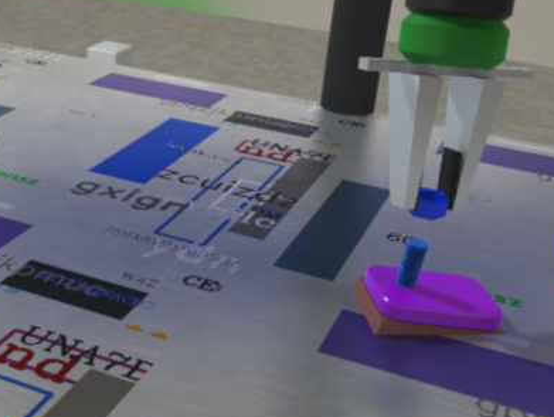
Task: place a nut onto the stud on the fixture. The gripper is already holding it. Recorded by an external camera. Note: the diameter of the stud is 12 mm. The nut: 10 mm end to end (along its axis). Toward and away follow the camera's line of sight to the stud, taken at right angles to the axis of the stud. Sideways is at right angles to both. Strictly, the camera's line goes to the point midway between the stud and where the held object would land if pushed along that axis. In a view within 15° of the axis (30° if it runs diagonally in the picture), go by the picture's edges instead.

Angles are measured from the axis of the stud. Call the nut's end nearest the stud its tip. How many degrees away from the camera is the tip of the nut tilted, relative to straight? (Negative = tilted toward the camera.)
6°

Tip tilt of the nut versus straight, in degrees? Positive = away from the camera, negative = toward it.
+6°
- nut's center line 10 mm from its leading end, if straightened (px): (431, 195)
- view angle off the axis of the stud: 68 deg
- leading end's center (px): (425, 211)
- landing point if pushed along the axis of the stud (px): (416, 240)

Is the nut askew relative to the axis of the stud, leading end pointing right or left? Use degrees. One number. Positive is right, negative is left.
7

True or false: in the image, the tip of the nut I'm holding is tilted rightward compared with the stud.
True
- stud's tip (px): (418, 242)
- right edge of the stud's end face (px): (428, 245)
